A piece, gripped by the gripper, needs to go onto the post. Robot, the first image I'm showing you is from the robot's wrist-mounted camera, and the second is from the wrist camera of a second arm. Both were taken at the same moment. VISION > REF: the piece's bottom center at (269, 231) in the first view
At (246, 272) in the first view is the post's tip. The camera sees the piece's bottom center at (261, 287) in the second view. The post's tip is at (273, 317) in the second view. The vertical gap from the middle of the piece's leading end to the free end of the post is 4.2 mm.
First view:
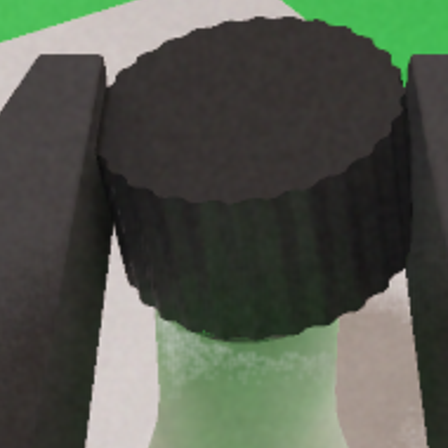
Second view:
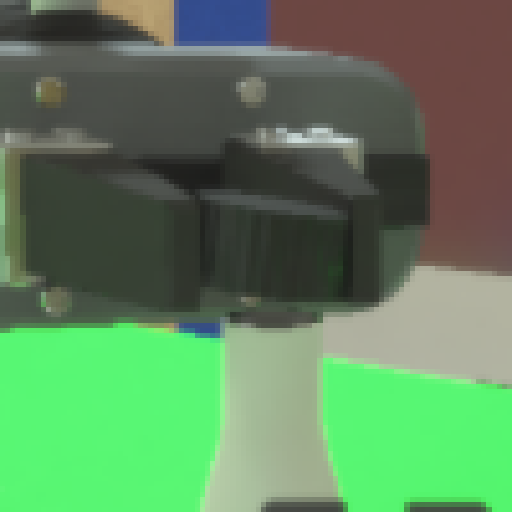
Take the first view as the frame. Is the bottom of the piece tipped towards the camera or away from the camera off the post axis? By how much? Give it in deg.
0°
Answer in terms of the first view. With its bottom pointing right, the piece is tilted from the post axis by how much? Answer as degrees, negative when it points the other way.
8
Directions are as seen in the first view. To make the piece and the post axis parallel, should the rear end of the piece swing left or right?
Right
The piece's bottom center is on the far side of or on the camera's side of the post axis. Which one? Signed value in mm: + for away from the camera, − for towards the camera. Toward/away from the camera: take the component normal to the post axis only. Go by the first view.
0
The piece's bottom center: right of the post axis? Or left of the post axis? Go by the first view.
Right
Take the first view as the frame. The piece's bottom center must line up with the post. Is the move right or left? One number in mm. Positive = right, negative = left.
-2
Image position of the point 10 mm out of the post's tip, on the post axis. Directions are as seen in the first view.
(246, 163)
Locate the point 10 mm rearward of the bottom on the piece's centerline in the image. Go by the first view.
(249, 118)
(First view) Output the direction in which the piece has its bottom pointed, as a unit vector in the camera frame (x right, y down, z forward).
[0.13, 0.84, 0.53]
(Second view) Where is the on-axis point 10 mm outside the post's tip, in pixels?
(273, 244)
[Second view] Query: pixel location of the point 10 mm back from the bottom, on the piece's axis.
(270, 214)
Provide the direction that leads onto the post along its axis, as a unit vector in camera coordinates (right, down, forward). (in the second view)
[-0.02, 0.96, 0.26]
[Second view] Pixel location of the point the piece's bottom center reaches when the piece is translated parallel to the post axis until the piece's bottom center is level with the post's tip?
(261, 318)
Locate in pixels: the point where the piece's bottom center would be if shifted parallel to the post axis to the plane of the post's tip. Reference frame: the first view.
(269, 275)
